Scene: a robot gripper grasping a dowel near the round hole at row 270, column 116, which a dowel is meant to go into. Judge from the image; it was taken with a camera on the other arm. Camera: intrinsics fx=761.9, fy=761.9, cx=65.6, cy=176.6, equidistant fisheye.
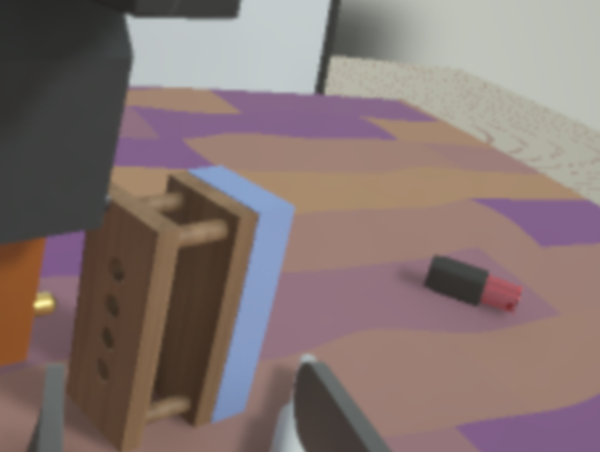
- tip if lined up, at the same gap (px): (48, 284)

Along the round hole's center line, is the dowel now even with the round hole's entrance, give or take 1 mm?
no
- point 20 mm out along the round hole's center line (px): (41, 285)

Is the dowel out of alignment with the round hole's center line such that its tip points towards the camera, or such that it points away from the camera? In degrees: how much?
Unclear from this view: somewhere between 11° towards and 23° away. A closer look or another angle would help.
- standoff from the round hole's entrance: 18 mm
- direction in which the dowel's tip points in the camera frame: [0.87, -0.10, 0.48]
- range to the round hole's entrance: 18.0 cm

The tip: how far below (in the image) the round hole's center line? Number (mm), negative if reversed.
4

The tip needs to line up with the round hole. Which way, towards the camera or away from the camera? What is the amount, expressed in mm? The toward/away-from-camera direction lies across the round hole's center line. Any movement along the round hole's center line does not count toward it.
away, 2 mm
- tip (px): (55, 301)

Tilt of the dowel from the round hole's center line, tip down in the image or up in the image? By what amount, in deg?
Can't tell exactly from this view: probably between 27° up and 7° down. A closer look or another angle would help.
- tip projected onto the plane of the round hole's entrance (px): (123, 287)
